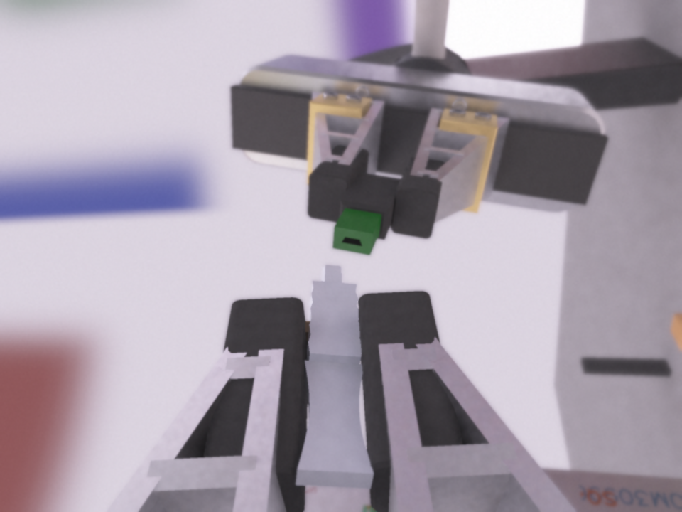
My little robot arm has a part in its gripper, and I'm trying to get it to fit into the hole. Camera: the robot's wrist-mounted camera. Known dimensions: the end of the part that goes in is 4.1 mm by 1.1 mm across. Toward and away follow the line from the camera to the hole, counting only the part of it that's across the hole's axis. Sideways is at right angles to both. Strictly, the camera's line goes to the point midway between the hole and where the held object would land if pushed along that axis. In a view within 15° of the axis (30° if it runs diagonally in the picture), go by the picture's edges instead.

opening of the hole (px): (352,241)
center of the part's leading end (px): (332,267)
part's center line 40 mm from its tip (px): (334,438)
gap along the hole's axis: 17.5 mm
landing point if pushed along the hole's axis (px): (353,228)

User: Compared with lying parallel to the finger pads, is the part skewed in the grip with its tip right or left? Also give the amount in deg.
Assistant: 0°

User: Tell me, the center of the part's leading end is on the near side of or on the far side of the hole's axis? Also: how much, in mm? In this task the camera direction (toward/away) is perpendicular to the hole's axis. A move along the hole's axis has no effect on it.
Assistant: near side, 3.0 mm

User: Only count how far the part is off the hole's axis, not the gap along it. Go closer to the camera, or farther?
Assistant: Farther.

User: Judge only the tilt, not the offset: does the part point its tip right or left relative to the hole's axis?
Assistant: left
